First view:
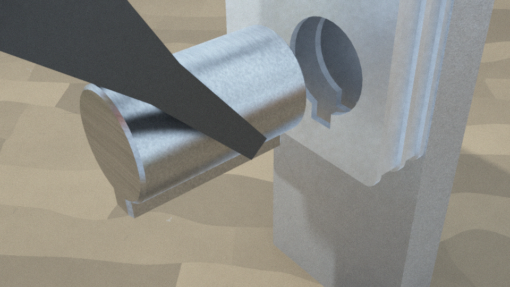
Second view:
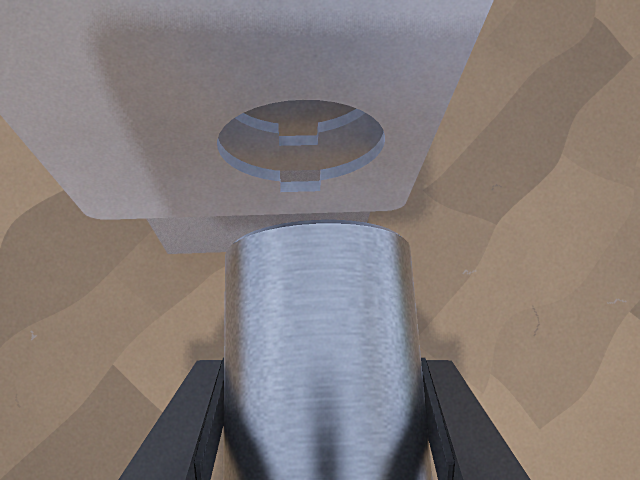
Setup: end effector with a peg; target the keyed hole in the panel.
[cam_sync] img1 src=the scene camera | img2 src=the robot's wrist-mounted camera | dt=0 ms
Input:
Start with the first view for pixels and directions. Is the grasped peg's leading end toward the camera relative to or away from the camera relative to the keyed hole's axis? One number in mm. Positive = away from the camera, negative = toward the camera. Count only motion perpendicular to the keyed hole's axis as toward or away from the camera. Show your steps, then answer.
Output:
The first view: leading end at (271, 77), keyed hole at (323, 66)
The second view: leading end at (317, 250), keyed hole at (301, 146)
Let g be the gap along the axis, d the offset away from the first view's camera, and s the offset downward in the first view
s ≈ -3.8 mm
In the first view it looks 18.0 mm out along the axis: 0.77 g + 0.64 d + 0.01 s = 18.0
In the second view it looks 2.4 mm across the axis (right is positive): -0.82 d + 0.57 s = 2.4
Solving: g = 28.1 mm, d = -5.6 mm
Final answer: -5.6
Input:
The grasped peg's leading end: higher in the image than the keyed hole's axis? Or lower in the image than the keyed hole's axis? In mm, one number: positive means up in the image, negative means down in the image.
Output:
+3.8
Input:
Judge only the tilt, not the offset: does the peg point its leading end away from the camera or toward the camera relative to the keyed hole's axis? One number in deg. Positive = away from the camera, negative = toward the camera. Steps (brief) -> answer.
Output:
Leading end at (271, 77)
50 mm back along its center line: (145, 131)
If it were straight, that would be at (146, 129)
The difference has a component of 0.9 px away from the camera
At about 1.24 px/mm, that's 0.9 / 1.24 = 0.7 mm
Its rear end leans asin(0.7 / 50) = 1° that way, so its leading end points toward the camera
Final answer: -1
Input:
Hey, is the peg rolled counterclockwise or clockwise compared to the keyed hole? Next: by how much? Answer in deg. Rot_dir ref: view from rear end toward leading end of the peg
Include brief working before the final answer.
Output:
Across its leading end, its midline runs from (268, 20) to (273, 128)
Matched to the keyed hole, that would run from (270, 21) to (271, 127)
So it's rolled about 3° counterclockwise
Final answer: 3° counterclockwise
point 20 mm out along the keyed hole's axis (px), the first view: (284, 84)
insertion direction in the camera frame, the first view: [0.77, -0.37, 0.51]
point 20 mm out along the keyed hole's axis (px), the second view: (305, 226)
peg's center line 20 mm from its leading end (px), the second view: (321, 346)
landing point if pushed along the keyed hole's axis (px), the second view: (311, 132)
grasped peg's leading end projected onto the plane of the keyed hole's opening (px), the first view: (328, 53)
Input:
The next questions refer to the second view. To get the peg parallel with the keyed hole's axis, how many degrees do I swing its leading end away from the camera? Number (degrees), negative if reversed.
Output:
+1
